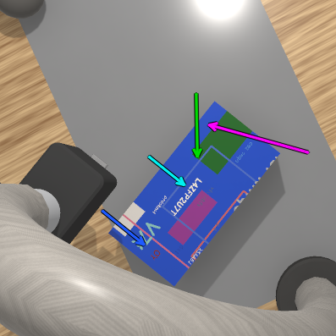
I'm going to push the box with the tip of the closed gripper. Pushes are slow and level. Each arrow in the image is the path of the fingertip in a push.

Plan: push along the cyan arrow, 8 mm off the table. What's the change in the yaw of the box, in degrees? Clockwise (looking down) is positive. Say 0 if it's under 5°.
0
